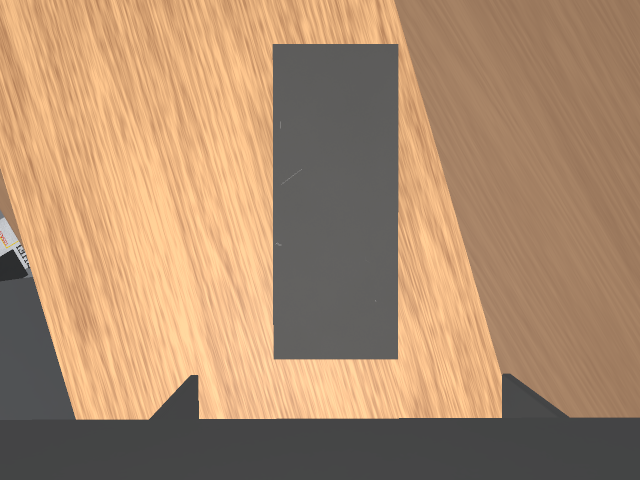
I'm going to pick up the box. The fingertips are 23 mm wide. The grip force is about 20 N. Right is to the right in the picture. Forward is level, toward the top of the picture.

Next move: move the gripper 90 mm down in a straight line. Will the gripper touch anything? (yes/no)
no
